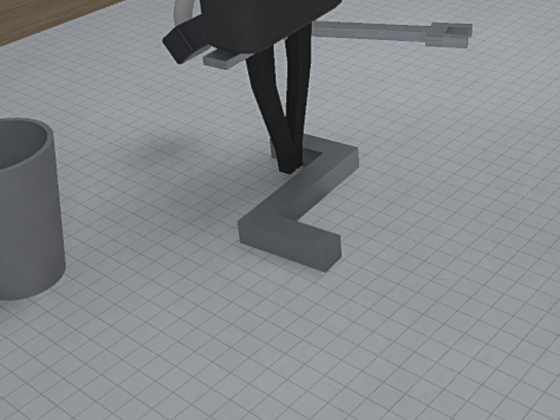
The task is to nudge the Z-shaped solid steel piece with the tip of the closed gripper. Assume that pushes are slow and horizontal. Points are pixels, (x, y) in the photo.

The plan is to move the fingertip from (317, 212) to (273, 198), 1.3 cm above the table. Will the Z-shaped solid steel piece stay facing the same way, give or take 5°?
No.
